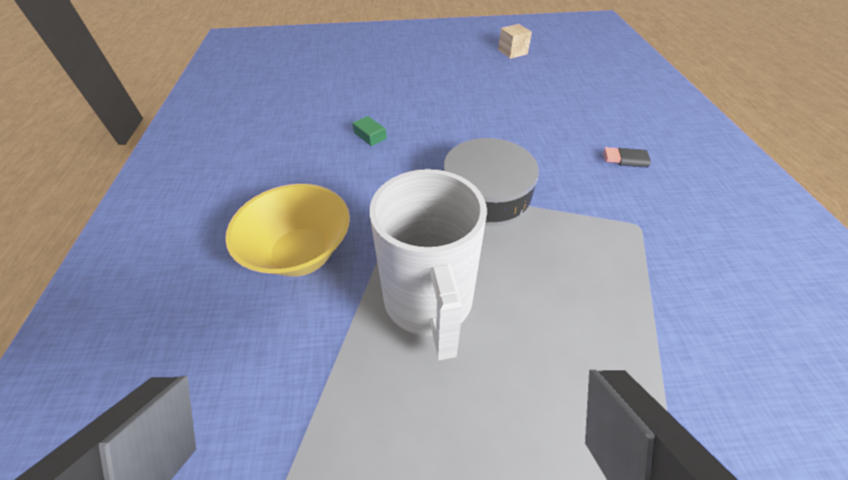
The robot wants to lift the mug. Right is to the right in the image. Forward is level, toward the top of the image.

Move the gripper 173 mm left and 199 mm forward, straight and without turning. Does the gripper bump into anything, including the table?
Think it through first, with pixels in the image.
Path of the gripper's tip: [389, 409] to [123, 69]
Height above the table: 150 mm to 150 mm
Nothing is in the way.
Answer: No
